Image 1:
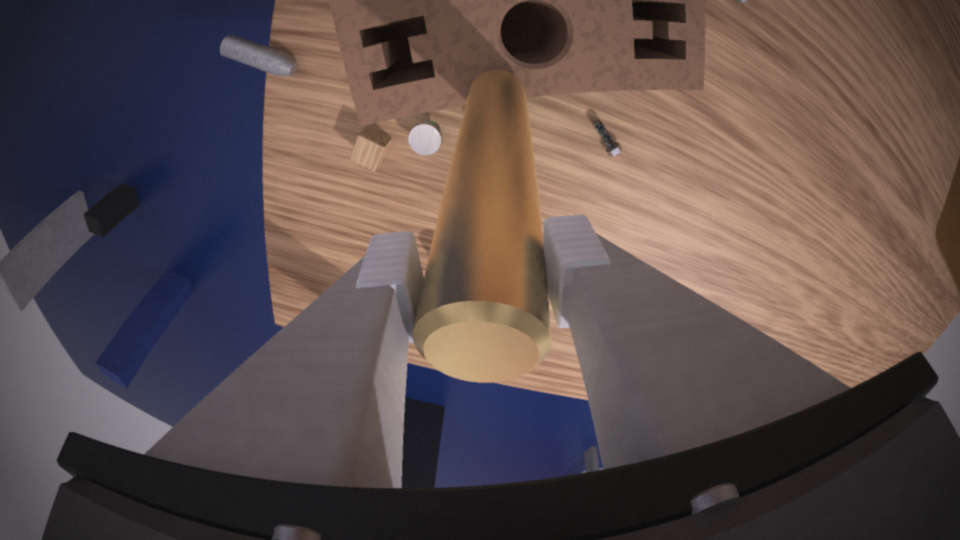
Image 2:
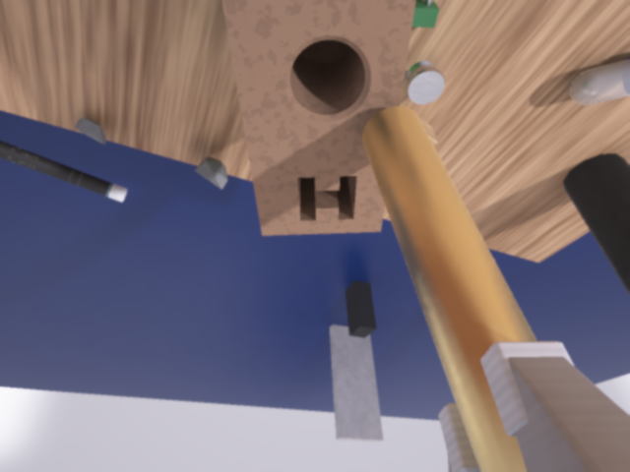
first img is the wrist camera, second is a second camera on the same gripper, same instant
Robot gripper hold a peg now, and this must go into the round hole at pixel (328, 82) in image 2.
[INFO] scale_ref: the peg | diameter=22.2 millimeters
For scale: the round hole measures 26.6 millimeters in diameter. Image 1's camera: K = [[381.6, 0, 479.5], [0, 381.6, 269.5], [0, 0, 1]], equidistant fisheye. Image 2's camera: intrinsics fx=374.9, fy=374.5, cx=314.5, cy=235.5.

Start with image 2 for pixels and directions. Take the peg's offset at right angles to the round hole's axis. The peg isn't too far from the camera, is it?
Yes, it is.
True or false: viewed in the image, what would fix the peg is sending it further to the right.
False
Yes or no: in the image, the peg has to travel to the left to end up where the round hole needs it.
Yes
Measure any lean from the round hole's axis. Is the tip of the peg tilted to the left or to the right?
The tip is tilted to the left.
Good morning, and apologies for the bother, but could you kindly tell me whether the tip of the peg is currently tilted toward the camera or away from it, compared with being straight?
Toward
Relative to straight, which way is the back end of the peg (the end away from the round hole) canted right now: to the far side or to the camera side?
Far side
